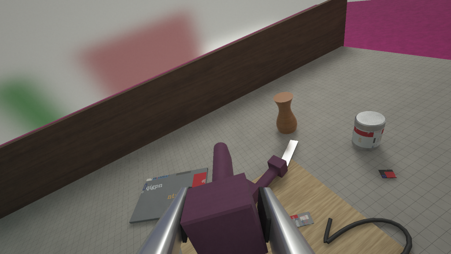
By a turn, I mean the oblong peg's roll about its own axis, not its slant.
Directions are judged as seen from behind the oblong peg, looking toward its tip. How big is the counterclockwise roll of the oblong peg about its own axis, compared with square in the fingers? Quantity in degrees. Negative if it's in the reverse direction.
18
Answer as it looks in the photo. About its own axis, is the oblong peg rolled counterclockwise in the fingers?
Yes
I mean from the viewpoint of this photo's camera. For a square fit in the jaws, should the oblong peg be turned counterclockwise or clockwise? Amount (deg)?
18 degrees clockwise
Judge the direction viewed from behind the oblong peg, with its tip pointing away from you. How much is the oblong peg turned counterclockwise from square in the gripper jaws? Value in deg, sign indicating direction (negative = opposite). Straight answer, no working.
18
